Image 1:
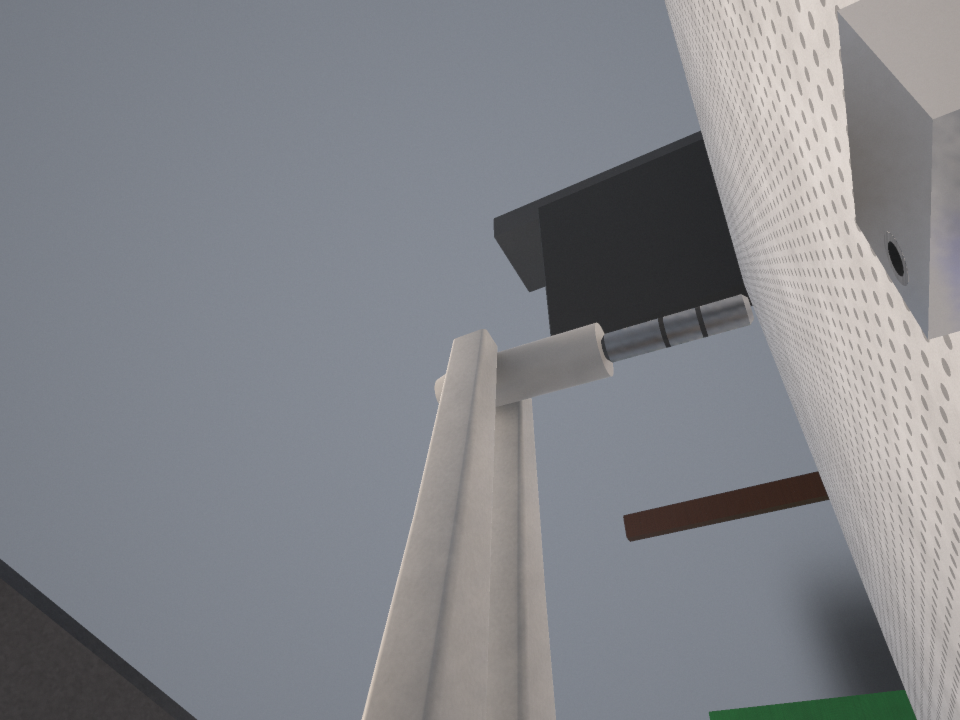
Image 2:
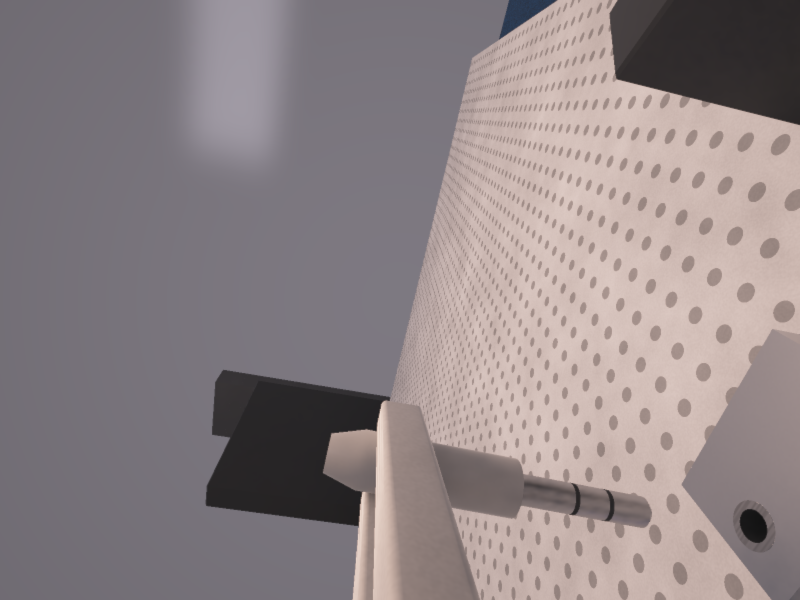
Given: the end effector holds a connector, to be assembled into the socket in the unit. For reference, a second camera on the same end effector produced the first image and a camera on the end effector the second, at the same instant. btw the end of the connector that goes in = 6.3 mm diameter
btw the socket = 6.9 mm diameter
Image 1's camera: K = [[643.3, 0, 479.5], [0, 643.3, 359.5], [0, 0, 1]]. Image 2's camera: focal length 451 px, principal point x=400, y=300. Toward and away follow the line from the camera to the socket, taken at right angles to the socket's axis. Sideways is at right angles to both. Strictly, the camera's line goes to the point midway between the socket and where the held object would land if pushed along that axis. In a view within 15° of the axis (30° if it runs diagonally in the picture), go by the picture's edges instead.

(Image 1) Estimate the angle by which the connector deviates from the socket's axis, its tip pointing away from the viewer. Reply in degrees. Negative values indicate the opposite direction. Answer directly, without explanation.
-1

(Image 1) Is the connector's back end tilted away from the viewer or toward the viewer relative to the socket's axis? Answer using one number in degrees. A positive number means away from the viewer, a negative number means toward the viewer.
1

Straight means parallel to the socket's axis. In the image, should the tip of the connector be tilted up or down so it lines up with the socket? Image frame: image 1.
up

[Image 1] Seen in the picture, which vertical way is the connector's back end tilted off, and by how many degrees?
Up, 2°
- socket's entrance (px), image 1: x=895, y=258
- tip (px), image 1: x=750, y=308
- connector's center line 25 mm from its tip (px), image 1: x=627, y=343
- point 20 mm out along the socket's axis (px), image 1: x=781, y=295
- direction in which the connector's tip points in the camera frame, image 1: [0.89, -0.27, -0.36]
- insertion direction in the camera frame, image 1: [0.89, -0.30, -0.35]
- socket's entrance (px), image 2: x=753, y=525
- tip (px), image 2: x=645, y=512
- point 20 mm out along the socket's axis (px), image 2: x=670, y=513
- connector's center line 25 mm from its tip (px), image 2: x=535, y=492
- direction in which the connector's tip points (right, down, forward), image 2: [0.98, 0.21, 0.07]
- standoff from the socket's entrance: 25.8 mm
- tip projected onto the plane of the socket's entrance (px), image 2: x=752, y=528
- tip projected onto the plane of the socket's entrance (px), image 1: x=896, y=261
